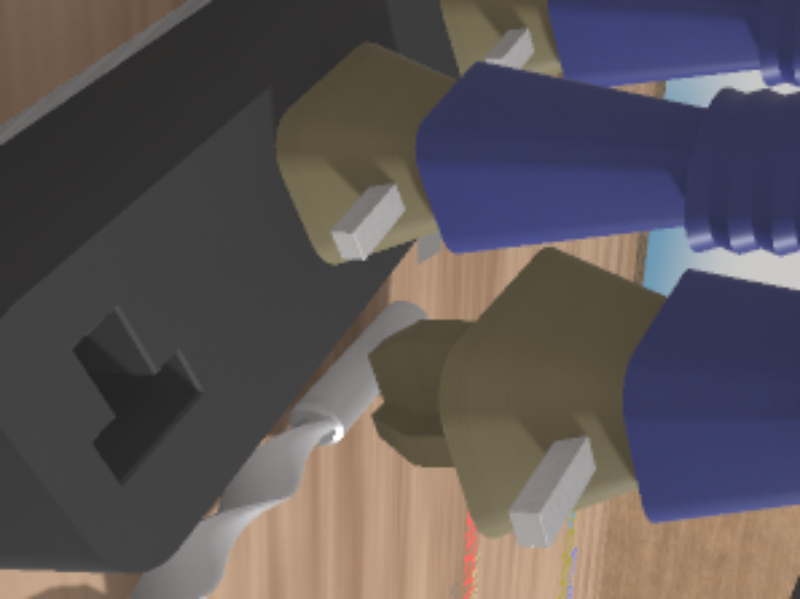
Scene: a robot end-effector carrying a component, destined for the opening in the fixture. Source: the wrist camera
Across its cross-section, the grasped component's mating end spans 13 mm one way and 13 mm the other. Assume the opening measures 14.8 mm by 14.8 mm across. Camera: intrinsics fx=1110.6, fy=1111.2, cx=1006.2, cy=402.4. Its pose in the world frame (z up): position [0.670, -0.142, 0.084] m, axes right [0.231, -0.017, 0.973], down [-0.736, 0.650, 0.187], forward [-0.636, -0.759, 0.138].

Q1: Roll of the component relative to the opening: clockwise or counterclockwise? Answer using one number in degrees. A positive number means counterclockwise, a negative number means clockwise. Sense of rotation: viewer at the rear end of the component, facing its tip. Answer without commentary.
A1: -8
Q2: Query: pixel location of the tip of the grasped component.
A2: x=387, y=381
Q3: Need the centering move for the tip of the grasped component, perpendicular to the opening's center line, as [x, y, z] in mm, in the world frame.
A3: [0.2, 2.4, -0.1]
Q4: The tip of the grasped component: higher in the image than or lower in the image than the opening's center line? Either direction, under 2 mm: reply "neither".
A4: neither
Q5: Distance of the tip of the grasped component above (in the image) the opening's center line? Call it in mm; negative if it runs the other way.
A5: 1
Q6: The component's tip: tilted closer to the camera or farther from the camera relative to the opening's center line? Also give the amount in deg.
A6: 2° farther
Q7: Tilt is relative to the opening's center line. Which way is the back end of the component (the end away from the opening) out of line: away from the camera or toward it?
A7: Toward it
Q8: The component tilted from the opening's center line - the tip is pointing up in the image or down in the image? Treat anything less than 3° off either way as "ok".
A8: ok
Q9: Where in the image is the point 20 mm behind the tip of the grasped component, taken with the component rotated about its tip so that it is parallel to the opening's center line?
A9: x=572, y=388
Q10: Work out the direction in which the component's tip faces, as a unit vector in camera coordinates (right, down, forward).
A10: [-1.00, -0.04, 0.03]
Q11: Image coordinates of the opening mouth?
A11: x=131, y=384
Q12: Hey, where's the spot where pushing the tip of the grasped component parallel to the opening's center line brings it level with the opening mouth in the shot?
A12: x=146, y=371
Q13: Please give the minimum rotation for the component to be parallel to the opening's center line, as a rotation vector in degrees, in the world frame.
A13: [1, -2, 0]
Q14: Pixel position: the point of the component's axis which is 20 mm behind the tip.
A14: x=569, y=387
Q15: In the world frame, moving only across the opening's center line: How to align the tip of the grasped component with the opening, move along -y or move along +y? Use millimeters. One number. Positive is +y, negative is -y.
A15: 2
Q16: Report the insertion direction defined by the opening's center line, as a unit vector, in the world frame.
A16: [-0.20, 0.00, -0.98]
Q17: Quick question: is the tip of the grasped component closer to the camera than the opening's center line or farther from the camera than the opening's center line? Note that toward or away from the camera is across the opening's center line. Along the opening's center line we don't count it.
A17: Farther
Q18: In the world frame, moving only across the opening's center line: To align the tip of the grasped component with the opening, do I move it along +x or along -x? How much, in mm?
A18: 0 mm
